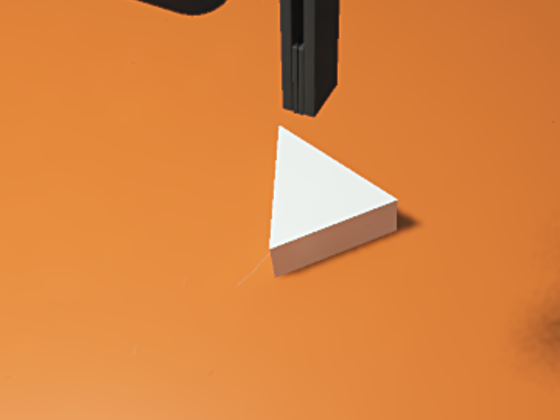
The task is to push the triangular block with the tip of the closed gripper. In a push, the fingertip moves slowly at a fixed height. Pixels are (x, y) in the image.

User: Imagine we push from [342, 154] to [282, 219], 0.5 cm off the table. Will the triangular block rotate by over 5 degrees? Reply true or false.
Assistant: true
